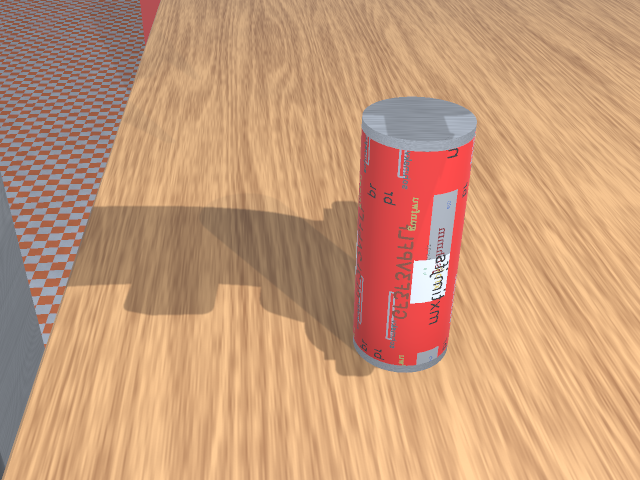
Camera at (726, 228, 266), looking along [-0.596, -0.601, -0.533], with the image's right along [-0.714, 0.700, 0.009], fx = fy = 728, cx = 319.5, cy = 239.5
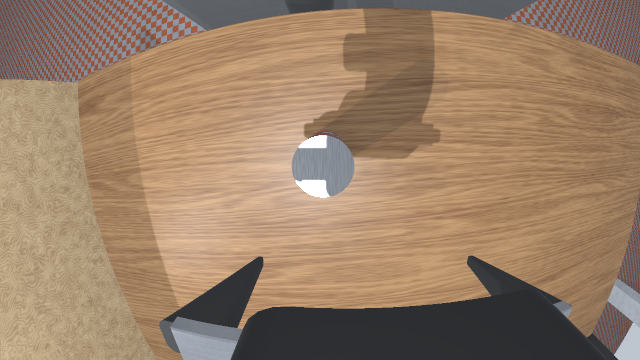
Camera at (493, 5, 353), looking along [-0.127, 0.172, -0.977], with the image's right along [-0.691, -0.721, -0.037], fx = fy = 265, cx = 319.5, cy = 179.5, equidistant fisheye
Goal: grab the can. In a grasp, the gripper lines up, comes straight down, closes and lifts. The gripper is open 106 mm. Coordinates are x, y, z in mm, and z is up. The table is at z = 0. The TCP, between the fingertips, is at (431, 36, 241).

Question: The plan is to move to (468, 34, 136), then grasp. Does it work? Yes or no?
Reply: No
